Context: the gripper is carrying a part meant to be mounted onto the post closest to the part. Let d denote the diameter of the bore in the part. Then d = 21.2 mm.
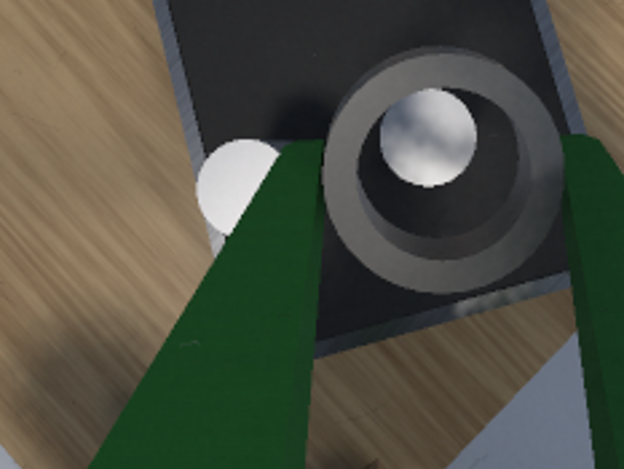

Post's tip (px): [427, 136]
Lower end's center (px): [438, 158]
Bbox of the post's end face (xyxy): [380, 88, 475, 185]
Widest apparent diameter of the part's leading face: 225 px
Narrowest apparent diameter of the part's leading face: 220 px
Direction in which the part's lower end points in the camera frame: [-0.05, -0.07, 1.00]
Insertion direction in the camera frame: [0.03, 0.14, 0.99]
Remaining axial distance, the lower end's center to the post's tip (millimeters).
Unclear from nearly end-on: about 47 to 67 mm. A side view would help.
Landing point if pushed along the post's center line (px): [437, 154]
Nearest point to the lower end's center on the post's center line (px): [424, 131]
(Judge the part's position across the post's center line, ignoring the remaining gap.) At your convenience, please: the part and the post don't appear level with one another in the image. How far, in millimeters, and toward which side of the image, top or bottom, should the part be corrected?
Toward the top, 3.4 mm
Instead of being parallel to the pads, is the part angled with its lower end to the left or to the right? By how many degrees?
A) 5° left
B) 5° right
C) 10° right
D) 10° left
A
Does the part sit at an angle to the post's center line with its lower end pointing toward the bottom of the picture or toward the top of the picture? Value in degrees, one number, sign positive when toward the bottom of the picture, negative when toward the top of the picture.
-12
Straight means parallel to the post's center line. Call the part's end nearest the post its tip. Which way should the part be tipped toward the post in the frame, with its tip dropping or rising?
dropping
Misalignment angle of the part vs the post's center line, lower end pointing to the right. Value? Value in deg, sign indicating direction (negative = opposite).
-5
